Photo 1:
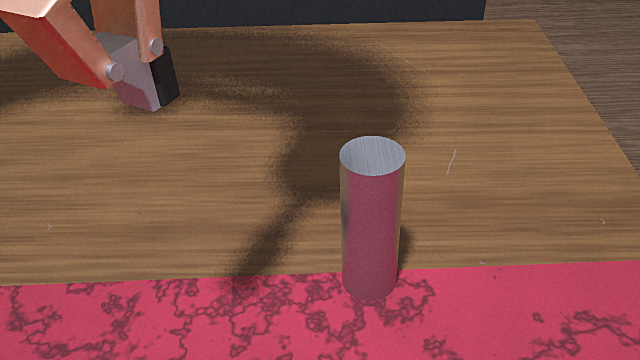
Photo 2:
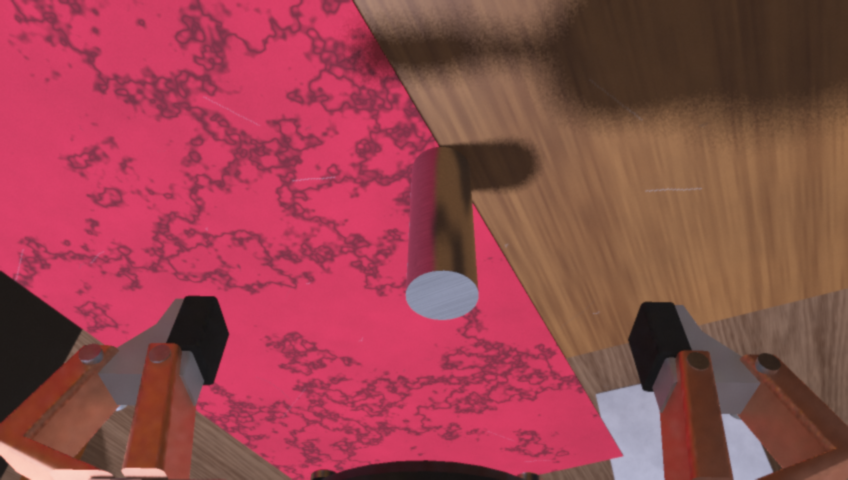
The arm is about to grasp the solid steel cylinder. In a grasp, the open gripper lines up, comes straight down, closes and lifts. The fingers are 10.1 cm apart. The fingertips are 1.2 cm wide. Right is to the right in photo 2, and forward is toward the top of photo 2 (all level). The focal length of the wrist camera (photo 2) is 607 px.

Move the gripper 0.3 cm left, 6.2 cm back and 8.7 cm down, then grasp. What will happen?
A finger catches its edge, and pushes it aside.

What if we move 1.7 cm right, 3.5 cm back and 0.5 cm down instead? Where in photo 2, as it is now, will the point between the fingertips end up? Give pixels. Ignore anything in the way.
[486, 384]

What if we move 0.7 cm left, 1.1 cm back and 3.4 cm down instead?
[405, 255]
